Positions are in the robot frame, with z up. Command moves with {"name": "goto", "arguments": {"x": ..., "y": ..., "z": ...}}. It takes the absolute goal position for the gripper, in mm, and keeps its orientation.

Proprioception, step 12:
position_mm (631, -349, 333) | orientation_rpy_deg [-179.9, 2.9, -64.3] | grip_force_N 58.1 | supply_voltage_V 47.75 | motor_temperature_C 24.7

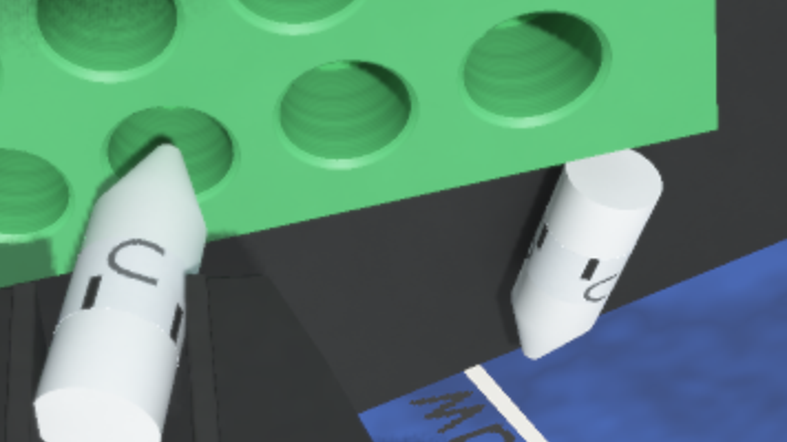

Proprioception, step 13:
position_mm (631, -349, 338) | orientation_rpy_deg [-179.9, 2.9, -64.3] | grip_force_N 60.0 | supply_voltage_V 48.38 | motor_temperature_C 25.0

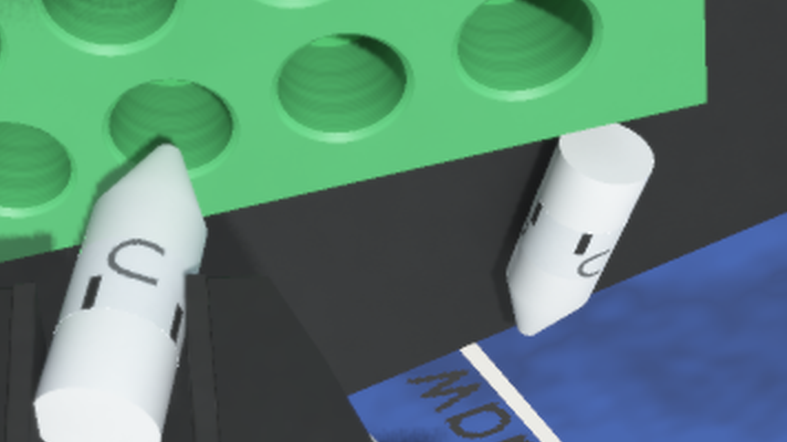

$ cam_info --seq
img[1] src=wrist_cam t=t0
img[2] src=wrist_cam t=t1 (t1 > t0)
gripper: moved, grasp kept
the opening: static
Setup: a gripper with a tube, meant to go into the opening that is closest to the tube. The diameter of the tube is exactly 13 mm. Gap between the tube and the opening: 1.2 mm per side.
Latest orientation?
[-179.9, 2.9, -64.3]
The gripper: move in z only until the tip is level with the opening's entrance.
{"name": "goto", "arguments": {"x": 631, "y": -349, "z": 331}}
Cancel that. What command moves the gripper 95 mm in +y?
{"name": "goto", "arguments": {"x": 631, "y": -254, "z": 338}}
